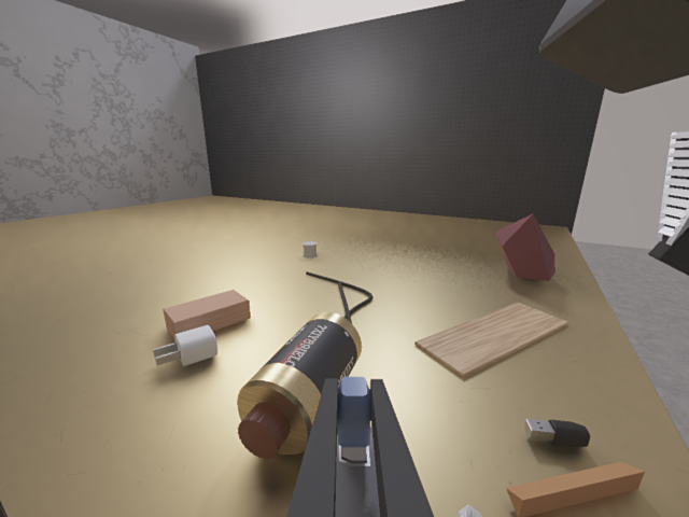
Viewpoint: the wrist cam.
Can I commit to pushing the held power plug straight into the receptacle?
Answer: Yes. It's lined up and straight, so push it straight in.
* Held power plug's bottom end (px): (353, 447)
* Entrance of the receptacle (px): (353, 449)
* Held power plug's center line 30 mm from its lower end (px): (354, 391)
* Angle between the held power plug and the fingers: 90.0°
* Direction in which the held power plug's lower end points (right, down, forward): [0.00, 0.95, 0.31]
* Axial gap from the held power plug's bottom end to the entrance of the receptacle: 1.0 mm
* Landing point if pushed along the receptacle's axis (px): (353, 449)
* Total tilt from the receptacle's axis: 0.2°
